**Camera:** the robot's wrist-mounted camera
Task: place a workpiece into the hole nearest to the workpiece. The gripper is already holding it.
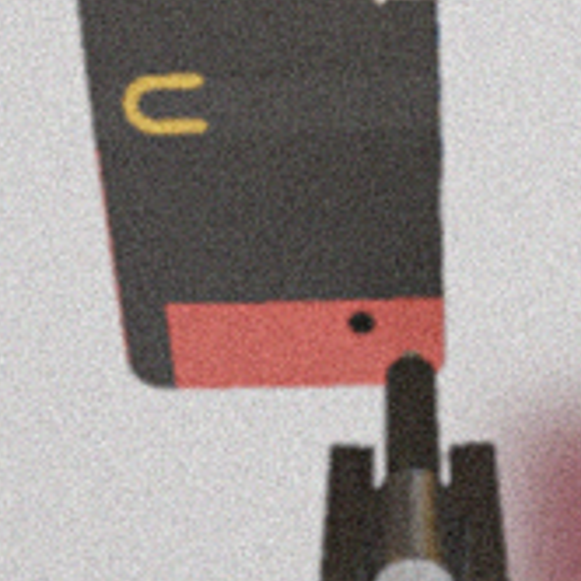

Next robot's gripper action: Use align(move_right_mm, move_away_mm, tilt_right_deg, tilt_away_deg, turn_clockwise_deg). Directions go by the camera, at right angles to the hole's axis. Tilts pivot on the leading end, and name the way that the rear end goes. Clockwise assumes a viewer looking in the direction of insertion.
align(-7.2, -5.5, 0, 0, 0)
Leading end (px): [410, 359]
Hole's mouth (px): [361, 322]
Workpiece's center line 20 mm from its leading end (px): [411, 439]
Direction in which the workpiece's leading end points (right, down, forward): [0.01, -0.32, 0.95]
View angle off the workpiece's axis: 33°
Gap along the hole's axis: 1.3 mm
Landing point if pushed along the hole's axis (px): [410, 355]
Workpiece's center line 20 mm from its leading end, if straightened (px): [411, 439]
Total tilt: 0°
